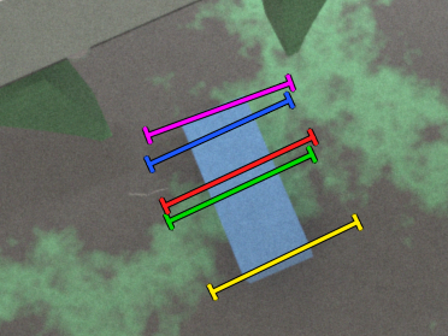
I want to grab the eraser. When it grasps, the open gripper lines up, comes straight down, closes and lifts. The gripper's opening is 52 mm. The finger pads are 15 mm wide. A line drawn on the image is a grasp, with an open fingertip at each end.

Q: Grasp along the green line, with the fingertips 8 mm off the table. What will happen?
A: It's held firmly, and lifts cleanly.
